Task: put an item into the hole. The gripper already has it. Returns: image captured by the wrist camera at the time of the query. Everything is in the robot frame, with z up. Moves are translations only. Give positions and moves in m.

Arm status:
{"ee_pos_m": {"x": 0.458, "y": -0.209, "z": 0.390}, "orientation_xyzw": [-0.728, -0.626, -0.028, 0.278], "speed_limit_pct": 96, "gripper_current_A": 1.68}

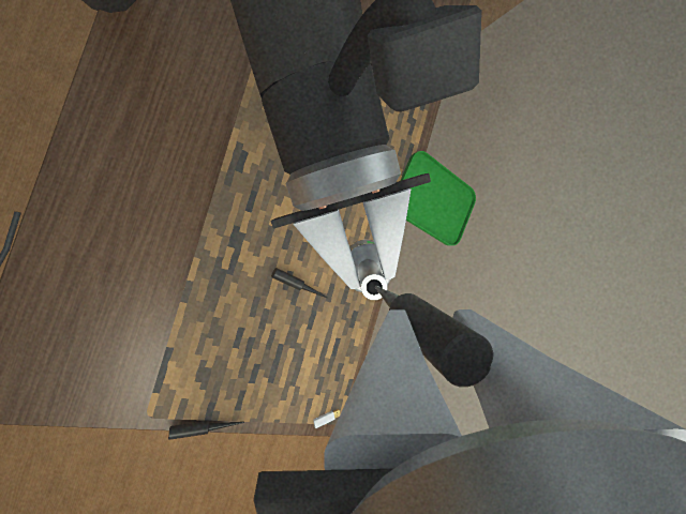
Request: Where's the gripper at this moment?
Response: {"x": 0.458, "y": -0.209, "z": 0.390}
